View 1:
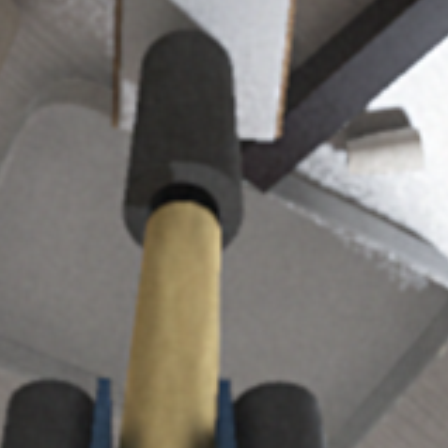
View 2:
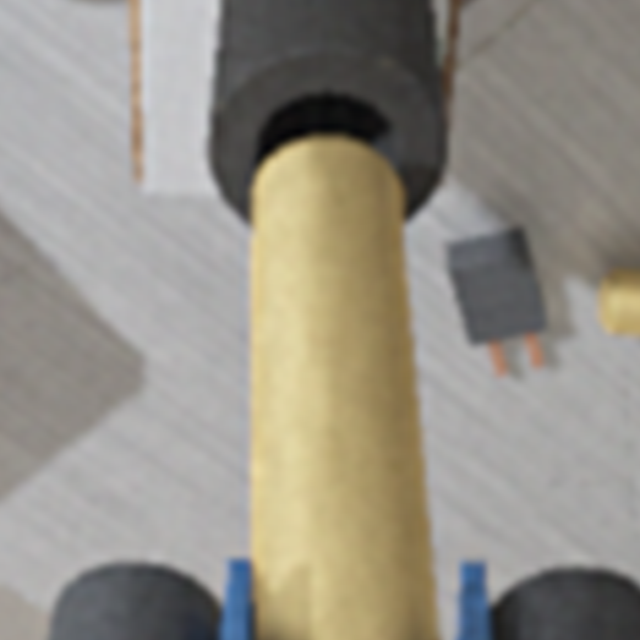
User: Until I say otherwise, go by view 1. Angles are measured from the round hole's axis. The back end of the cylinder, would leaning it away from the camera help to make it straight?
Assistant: Yes
